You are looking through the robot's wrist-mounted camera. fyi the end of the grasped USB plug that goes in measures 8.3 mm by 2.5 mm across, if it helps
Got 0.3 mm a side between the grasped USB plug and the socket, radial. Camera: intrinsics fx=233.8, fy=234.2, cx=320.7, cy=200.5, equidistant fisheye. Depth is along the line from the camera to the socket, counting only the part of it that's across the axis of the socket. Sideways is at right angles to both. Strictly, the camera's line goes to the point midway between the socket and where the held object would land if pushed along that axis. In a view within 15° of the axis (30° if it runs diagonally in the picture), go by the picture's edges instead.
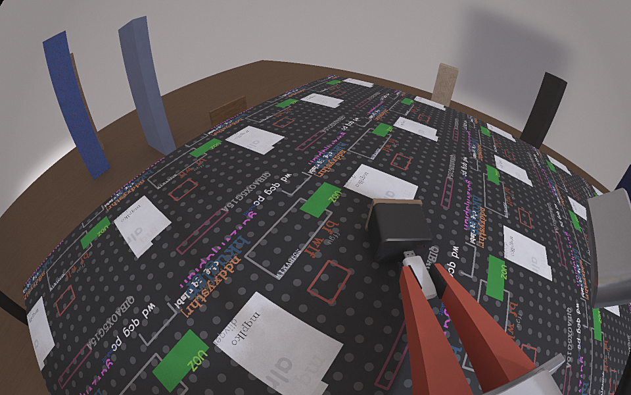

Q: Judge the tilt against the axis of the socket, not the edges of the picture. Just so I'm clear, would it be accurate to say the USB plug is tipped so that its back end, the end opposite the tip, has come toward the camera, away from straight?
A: Yes
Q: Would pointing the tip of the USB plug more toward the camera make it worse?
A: No
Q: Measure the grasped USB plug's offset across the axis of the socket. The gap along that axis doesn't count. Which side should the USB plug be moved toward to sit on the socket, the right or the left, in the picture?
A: right
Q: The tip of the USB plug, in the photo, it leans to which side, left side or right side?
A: left
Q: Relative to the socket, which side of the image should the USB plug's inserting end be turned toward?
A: Right
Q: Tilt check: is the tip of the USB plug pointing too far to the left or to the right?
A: left
